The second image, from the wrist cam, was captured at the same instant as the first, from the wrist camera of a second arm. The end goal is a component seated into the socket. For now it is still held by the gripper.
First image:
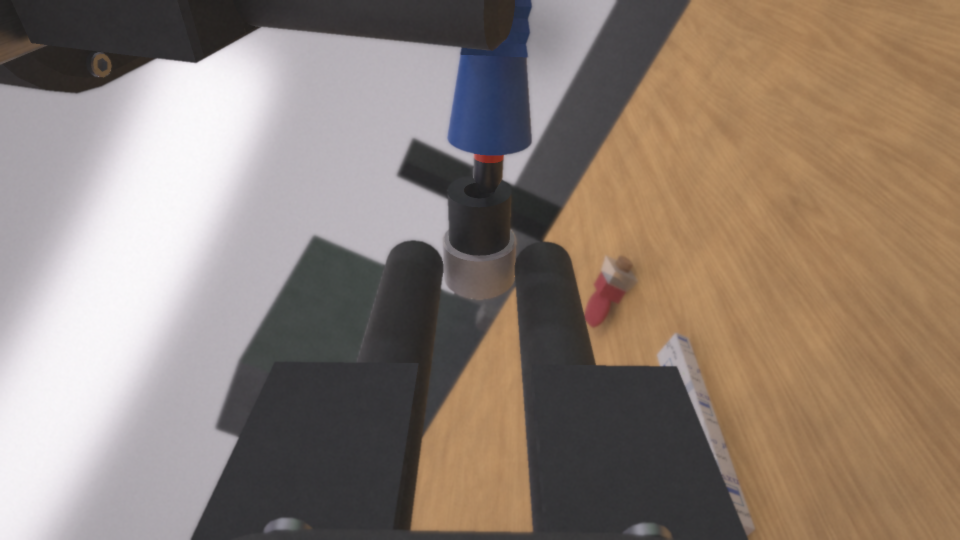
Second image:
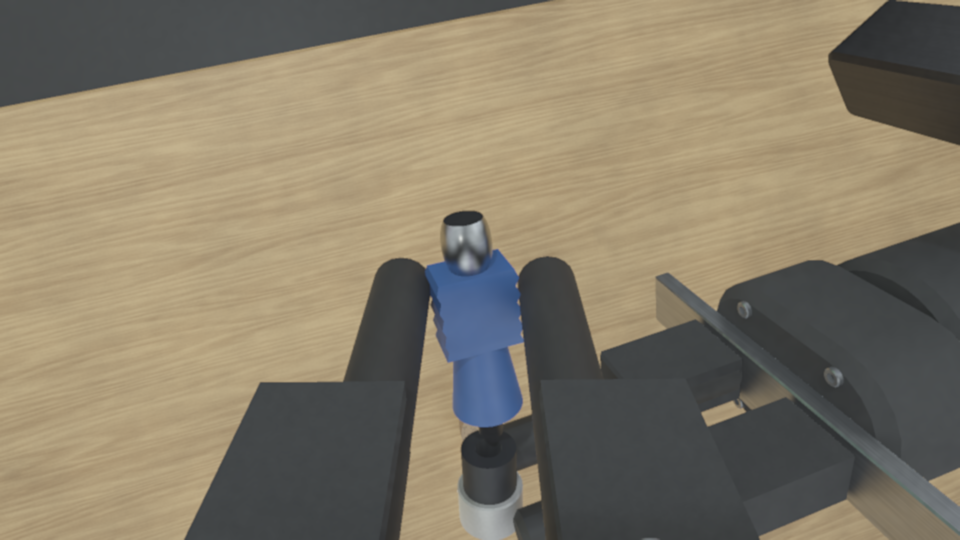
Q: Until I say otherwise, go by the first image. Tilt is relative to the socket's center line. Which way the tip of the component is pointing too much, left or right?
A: It points too much to the left.
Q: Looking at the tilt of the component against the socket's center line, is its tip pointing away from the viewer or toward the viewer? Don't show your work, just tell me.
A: toward
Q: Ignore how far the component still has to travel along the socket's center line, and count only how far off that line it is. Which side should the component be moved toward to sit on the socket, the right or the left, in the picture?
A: left
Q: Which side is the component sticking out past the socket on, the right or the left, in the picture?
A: right
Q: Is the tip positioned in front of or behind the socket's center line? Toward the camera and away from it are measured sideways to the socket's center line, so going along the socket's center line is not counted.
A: in front
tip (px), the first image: (487, 189)
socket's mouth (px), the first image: (479, 190)
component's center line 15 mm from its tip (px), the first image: (490, 121)
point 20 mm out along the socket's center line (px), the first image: (479, 101)
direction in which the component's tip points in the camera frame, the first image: [-0.04, 0.83, 0.55]
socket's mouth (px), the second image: (488, 447)
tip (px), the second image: (492, 438)
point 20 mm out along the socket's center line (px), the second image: (485, 383)
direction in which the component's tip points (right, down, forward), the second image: [0.11, 0.88, 0.46]
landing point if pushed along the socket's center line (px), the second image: (492, 441)
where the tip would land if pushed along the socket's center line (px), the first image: (487, 194)
